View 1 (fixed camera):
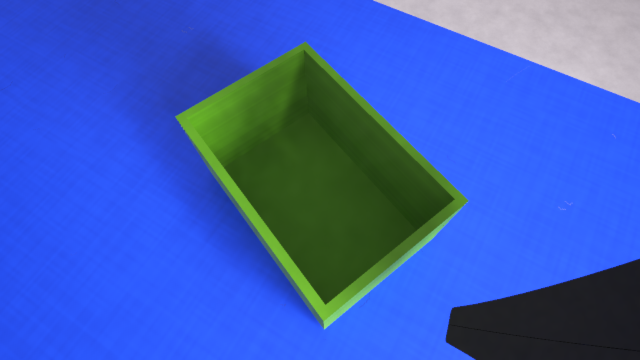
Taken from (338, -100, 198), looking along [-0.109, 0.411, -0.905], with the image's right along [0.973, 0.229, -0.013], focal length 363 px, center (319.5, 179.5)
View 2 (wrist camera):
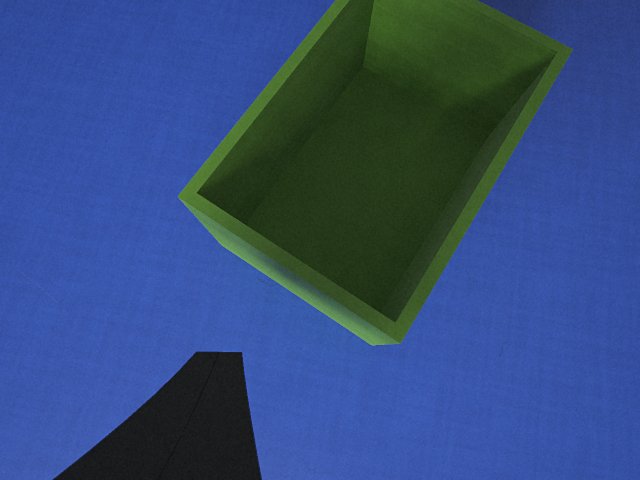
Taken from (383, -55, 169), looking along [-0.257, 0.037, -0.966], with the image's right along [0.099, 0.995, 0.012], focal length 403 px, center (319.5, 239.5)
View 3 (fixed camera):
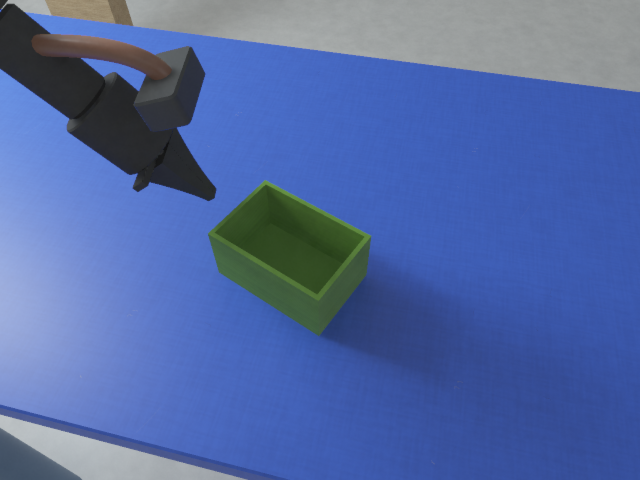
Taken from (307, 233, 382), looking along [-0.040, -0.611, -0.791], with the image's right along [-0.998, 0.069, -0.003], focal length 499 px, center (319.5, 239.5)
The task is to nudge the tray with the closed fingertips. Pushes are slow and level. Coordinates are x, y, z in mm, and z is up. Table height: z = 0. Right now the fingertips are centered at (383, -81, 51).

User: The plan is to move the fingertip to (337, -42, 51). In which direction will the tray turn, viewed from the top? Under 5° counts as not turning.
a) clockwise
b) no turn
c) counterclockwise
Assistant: b

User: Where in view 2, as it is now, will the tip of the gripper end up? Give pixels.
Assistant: (341, 194)
